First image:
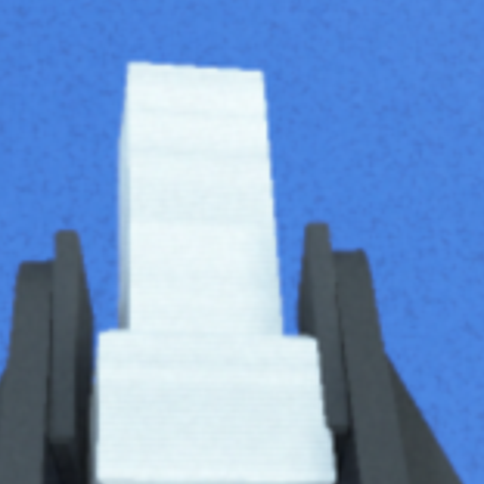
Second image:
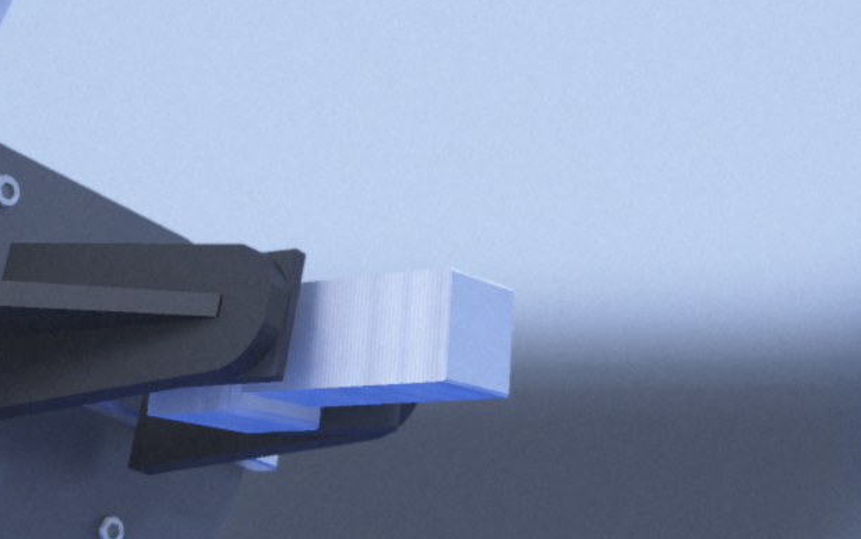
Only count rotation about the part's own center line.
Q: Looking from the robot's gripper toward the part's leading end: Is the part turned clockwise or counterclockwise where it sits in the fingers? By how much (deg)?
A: 8° clockwise
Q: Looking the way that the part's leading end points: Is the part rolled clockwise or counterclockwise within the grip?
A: Clockwise
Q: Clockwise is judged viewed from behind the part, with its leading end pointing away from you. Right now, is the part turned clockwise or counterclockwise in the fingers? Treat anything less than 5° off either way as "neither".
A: Clockwise
